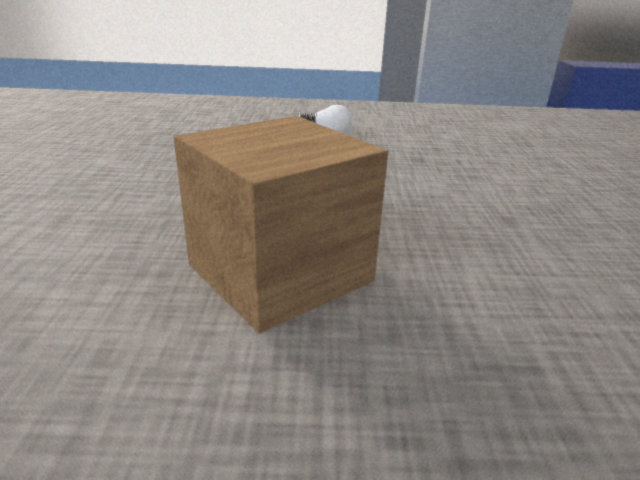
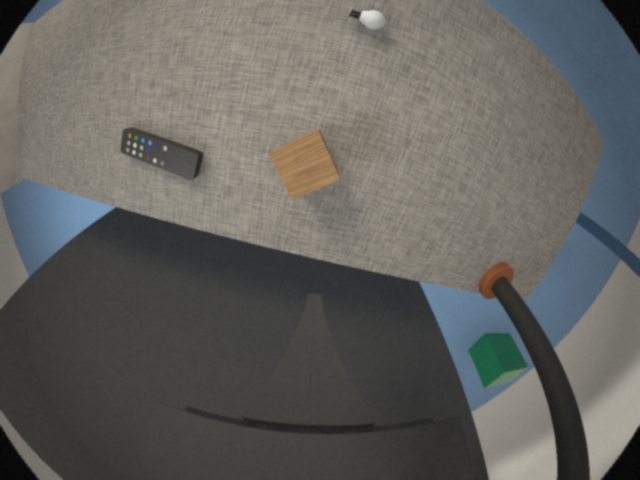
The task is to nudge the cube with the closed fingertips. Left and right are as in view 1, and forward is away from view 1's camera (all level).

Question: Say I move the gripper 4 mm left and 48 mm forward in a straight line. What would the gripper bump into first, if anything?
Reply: Nothing
